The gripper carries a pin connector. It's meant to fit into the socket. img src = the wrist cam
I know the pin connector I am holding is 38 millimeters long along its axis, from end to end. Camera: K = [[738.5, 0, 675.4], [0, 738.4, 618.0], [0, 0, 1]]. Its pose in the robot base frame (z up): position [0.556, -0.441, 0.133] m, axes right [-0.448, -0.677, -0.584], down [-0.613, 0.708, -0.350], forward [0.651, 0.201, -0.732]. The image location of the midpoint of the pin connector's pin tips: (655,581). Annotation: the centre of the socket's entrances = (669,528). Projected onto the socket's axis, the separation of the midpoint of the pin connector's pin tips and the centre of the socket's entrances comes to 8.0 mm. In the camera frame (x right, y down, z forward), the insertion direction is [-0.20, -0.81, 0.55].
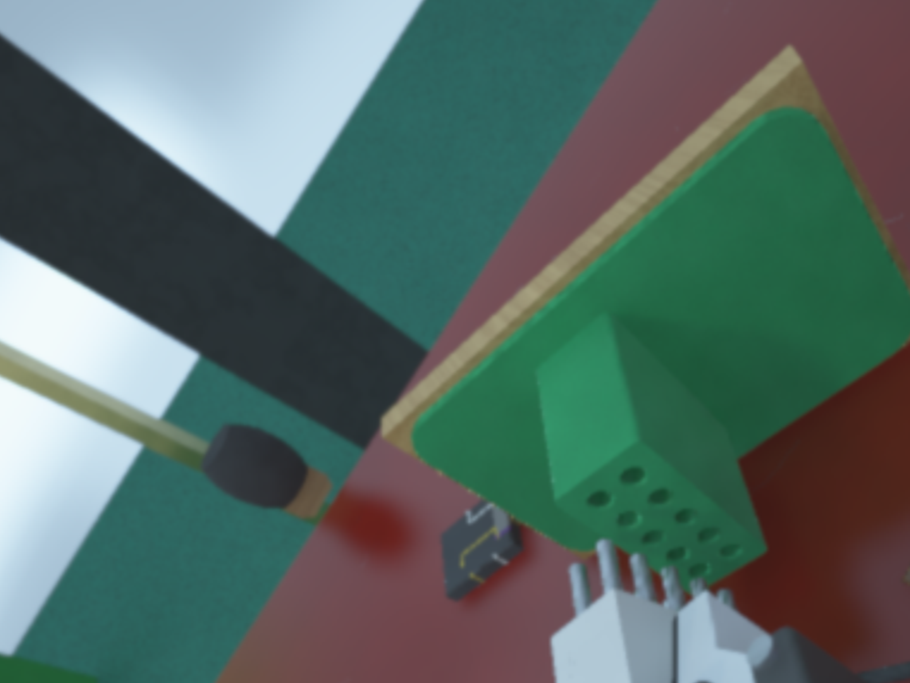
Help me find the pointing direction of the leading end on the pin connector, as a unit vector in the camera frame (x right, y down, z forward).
[-0.19, -0.84, 0.51]
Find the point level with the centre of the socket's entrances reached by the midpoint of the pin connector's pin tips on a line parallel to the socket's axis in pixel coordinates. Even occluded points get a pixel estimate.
(648,550)
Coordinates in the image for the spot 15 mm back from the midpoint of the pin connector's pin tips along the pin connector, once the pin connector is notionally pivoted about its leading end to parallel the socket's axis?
(670,645)
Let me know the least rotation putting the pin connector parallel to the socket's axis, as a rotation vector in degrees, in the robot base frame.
[1, 2, 2]
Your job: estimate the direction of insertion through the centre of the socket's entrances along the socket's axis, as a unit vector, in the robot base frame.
[0.94, -0.33, 0.00]
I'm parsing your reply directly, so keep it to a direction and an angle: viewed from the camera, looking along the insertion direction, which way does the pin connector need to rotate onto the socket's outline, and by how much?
clockwise 10°
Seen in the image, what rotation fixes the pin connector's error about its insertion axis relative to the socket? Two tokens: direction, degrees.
clockwise 10
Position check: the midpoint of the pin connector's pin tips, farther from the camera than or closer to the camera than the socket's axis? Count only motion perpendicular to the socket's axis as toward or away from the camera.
farther
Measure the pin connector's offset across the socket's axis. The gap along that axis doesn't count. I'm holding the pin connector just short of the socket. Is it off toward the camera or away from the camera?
It's off away from the camera.
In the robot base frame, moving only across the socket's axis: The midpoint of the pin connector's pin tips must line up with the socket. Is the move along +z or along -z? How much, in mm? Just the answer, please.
+z, 2.0 mm
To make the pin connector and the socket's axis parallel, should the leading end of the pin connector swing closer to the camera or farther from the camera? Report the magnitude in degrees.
farther, 2°
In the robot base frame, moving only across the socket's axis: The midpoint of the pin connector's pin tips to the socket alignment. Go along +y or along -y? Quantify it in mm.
-y, 6.6 mm
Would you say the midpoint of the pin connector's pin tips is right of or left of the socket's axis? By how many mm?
left, 5.1 mm
